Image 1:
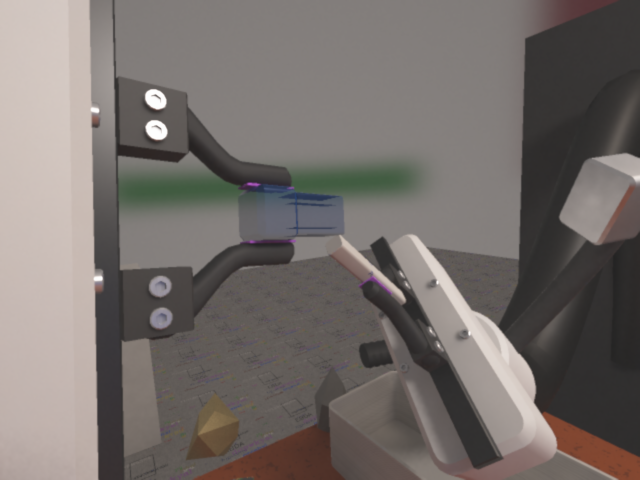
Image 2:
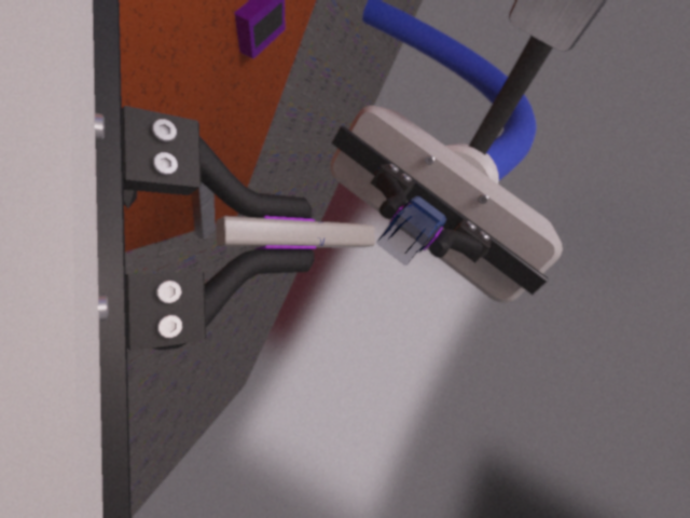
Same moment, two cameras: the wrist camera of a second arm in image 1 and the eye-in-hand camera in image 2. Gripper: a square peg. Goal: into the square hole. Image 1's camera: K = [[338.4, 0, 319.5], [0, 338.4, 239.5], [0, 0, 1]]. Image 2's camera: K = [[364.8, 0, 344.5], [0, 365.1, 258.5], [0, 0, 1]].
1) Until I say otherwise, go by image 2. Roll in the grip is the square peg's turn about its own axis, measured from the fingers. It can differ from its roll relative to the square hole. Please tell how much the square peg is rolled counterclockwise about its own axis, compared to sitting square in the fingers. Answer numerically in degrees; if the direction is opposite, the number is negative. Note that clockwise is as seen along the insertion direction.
0
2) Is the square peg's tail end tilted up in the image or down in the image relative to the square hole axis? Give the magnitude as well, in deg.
up, 10 degrees
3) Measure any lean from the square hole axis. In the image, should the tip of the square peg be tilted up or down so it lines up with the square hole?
up
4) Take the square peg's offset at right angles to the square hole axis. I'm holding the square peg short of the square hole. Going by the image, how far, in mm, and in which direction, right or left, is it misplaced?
11 mm, left
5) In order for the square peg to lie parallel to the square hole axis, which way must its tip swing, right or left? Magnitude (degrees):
left, 31 degrees
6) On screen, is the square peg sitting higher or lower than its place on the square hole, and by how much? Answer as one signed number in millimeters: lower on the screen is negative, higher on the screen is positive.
+1 mm
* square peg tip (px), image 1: [333, 244]
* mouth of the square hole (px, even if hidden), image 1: [331, 217]
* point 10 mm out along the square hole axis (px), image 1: [351, 217]
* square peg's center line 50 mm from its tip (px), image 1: [395, 298]
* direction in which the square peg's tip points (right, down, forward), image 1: [-0.61, -0.53, -0.59]
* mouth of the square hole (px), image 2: [401, 240]
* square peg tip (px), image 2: [368, 236]
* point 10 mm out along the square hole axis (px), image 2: [394, 247]
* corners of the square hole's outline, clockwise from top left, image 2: [398, 223], [418, 238], [404, 256], [385, 242]
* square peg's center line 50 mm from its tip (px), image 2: [229, 231]
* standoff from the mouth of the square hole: 4 mm
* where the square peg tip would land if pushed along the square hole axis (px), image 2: [372, 233]
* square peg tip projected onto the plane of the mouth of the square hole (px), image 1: [324, 244]
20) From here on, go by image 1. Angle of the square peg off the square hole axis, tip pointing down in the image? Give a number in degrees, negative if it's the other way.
-33
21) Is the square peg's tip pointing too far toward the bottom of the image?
No
